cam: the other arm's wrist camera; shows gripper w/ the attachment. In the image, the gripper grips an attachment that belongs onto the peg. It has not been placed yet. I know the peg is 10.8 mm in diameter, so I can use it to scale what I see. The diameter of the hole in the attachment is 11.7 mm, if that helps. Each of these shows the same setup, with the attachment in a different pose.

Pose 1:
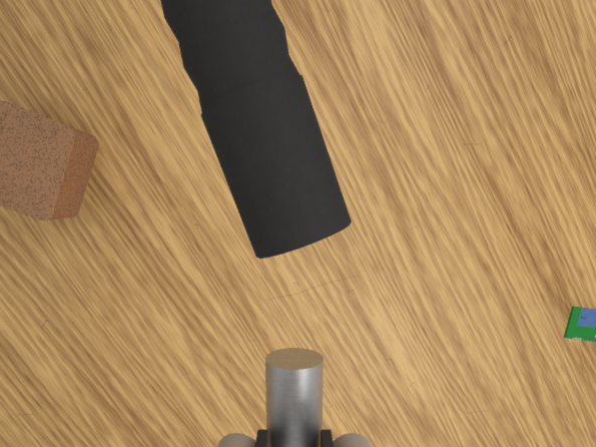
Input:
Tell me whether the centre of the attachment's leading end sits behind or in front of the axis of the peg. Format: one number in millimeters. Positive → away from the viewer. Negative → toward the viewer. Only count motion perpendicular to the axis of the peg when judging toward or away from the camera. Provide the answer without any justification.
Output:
-6.1
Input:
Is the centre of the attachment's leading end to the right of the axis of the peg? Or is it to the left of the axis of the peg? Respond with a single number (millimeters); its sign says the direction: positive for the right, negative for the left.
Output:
1.6

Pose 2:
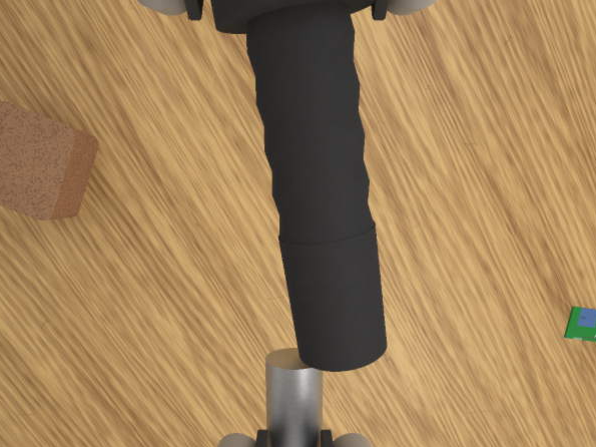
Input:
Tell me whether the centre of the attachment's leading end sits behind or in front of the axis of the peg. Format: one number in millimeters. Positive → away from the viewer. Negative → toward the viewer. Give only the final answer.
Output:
0.6
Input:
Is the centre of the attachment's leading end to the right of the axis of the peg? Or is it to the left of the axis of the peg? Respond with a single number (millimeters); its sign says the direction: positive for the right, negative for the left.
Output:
8.9

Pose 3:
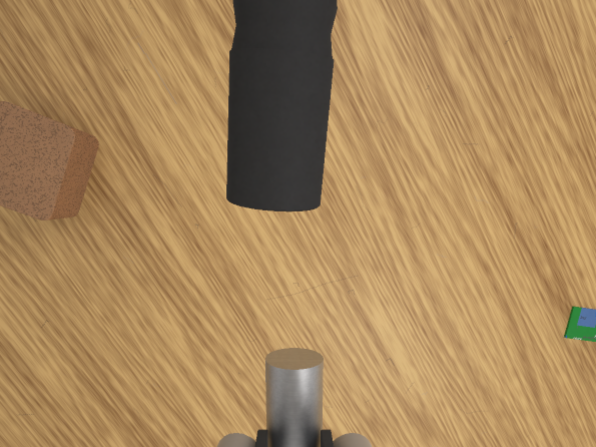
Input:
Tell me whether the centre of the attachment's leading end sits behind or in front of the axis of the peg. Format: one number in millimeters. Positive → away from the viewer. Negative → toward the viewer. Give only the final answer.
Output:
1.7
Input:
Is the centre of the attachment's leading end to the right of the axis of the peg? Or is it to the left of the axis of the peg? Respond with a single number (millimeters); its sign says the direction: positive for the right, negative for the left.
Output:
-3.6

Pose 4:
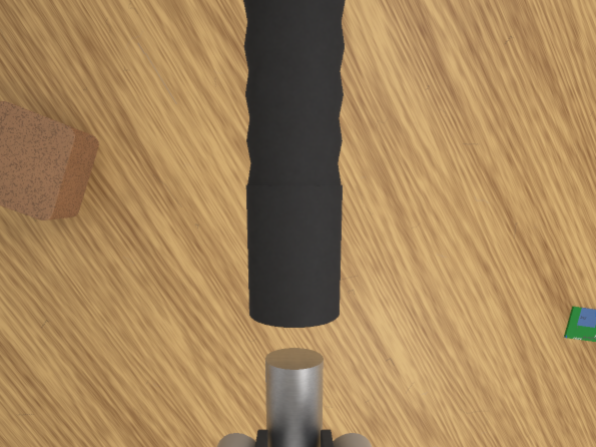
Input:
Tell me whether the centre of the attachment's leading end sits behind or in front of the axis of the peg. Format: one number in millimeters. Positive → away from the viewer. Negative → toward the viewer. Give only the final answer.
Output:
0.0
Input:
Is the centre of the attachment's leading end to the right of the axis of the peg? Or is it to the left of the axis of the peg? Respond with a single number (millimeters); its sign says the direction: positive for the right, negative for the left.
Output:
0.0

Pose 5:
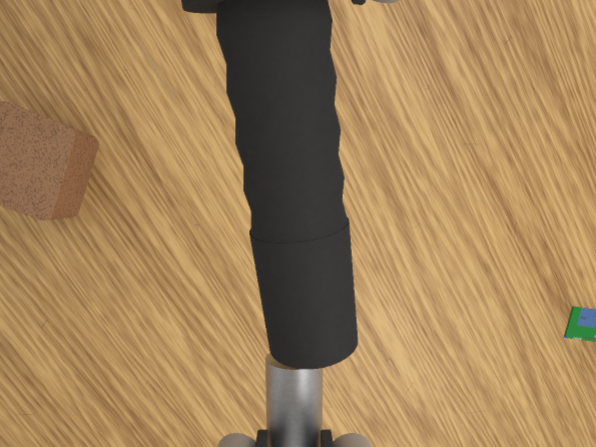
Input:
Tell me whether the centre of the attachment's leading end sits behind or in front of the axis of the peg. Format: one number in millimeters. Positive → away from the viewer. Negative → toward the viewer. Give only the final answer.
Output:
-0.2
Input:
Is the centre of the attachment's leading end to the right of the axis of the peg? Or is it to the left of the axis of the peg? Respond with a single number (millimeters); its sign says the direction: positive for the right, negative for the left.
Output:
3.6

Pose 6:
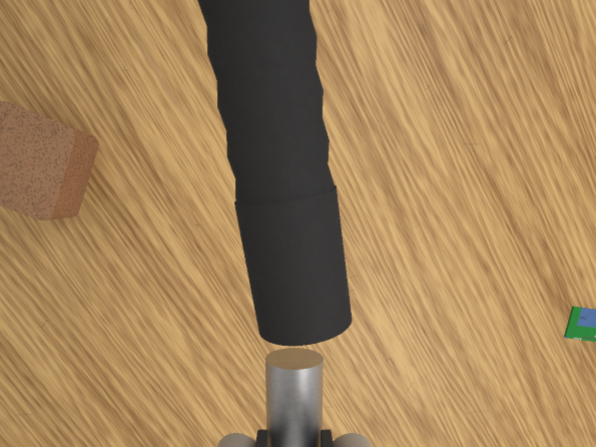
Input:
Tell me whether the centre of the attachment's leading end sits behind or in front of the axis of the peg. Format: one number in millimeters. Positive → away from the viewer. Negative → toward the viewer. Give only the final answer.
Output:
-3.6
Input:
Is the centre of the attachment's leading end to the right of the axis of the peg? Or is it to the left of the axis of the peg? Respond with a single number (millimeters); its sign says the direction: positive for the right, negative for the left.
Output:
2.0

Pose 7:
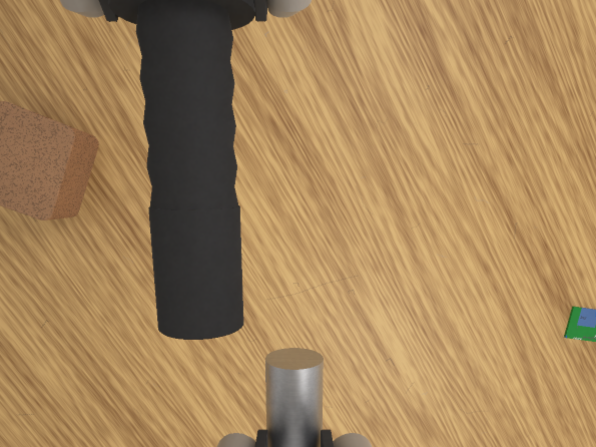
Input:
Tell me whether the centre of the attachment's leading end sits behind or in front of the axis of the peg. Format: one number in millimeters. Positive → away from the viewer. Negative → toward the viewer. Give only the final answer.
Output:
7.1
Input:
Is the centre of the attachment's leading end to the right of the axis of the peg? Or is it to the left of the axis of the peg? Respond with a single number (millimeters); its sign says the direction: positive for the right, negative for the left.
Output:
-17.3

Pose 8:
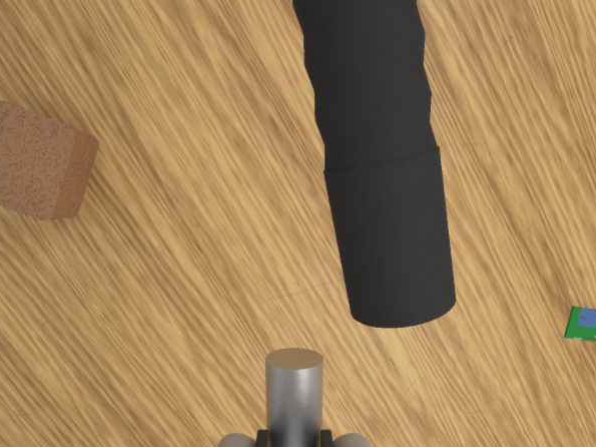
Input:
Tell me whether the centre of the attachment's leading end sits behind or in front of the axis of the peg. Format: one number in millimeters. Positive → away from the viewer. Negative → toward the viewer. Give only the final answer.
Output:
-8.2
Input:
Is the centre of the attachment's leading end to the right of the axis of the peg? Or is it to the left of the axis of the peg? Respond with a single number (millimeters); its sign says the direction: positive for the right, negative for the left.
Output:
18.1
